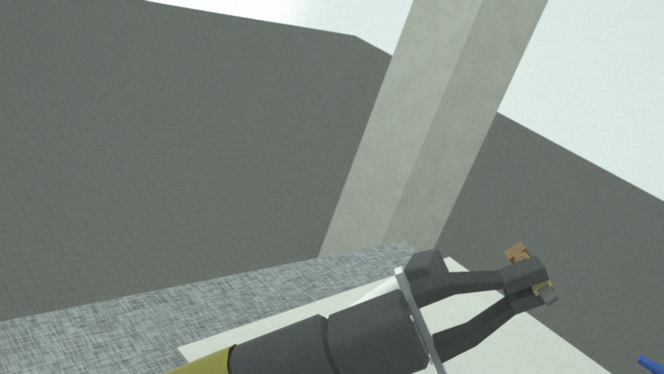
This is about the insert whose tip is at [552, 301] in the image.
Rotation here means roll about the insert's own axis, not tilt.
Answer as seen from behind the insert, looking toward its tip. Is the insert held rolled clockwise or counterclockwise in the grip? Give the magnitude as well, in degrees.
Clockwise, 14 degrees
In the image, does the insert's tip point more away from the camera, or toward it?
Toward
